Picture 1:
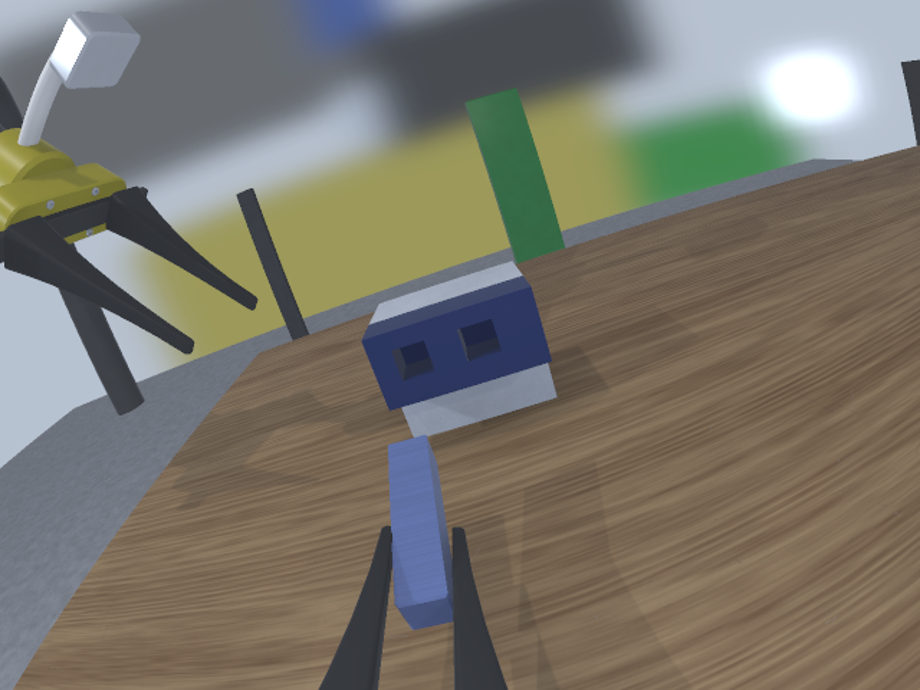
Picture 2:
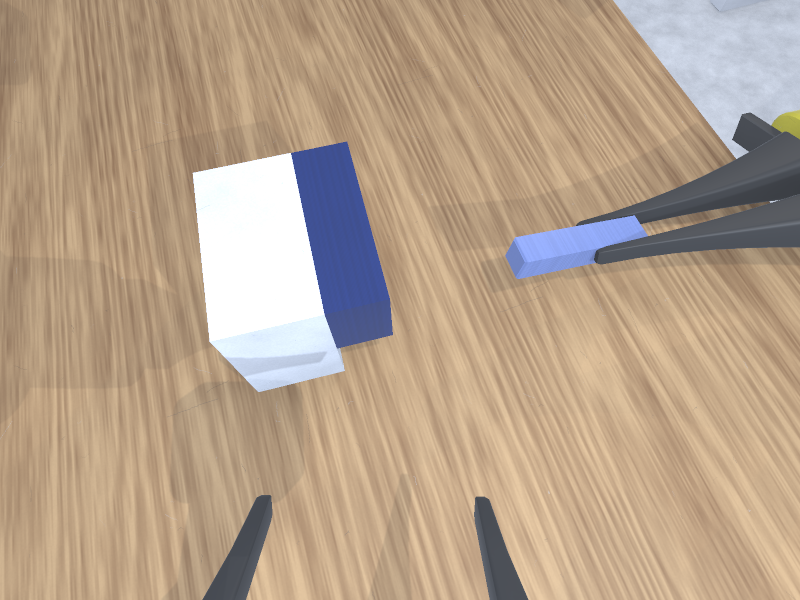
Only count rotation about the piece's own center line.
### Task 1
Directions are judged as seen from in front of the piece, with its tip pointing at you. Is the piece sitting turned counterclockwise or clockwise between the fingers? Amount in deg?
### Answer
clockwise, 16.0°
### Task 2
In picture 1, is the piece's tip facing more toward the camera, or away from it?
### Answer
away
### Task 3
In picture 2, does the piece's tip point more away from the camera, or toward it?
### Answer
toward
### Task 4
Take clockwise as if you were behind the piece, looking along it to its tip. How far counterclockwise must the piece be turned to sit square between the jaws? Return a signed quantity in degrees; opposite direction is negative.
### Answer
-16.0
